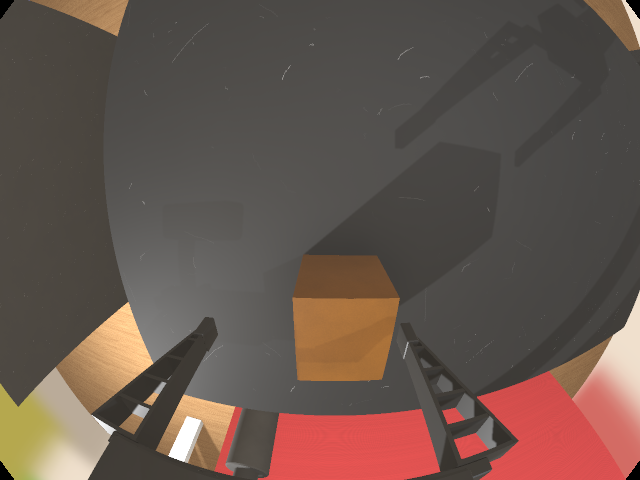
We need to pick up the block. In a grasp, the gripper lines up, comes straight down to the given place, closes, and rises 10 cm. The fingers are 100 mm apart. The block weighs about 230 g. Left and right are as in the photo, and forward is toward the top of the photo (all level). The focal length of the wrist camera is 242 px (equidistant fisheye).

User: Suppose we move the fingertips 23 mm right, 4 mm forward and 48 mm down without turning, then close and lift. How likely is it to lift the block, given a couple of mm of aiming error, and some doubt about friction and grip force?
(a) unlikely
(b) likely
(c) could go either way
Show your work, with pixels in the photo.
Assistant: Open fingertips: (271, 283) and (411, 283)
Their height above the table: 27 mm
Way in: clear.
The fingers overlap it by 38 mm from their tips.
Width at the pads: 57 mm
Once gripped, the pads press on it head-on.
Weight: about 230 g
Center of mass: (340, 315), 22 mm horizontally from the middle of where it's gripped
The pads can hold that.
Answer: b

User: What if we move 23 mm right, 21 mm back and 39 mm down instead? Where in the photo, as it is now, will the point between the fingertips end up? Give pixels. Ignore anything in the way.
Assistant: (341, 321)

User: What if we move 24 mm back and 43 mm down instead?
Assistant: (310, 321)
